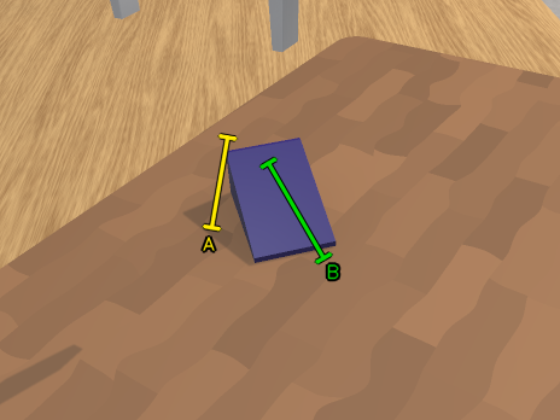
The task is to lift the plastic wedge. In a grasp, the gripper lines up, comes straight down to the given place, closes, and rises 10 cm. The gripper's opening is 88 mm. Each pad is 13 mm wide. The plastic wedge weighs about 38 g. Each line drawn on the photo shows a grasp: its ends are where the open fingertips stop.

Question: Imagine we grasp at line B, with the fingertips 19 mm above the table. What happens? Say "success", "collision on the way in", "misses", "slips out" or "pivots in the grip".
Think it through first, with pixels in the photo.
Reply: Open fingertips: (268, 163) and (323, 258)
Way in: a finger hits the plastic wedge at (276, 143).
Answer: collision on the way in
